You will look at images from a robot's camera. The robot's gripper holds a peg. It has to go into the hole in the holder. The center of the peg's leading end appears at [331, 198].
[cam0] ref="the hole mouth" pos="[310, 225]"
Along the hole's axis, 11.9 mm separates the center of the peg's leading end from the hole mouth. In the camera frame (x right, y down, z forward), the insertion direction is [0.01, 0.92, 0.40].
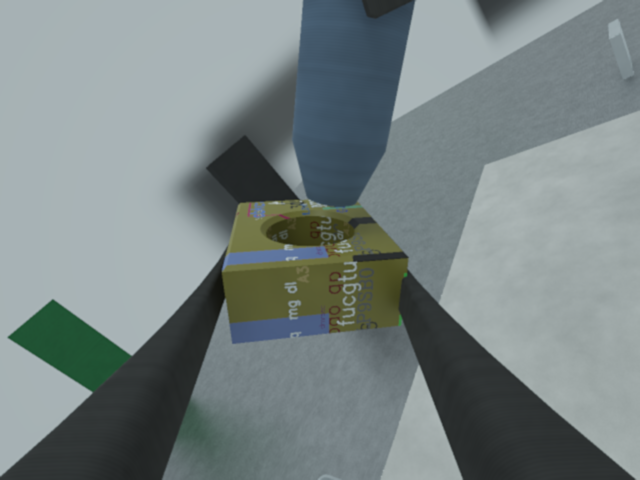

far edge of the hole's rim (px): [311, 211]
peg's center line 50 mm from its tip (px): [353, 35]
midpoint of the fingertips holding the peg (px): [330, 16]
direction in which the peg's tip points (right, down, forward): [-0.12, 0.90, 0.42]
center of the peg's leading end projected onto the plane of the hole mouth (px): [331, 229]
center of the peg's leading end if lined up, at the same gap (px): [309, 195]
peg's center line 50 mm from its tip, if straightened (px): [332, 34]

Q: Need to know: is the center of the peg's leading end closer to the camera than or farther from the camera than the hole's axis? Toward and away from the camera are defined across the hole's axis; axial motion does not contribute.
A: closer

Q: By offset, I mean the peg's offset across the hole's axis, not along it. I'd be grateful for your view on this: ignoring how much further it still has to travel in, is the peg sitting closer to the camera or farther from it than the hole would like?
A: closer

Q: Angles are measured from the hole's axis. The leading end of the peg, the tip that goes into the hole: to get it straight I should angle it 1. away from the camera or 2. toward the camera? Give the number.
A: 2

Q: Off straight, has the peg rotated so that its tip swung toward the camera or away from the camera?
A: Away from the camera
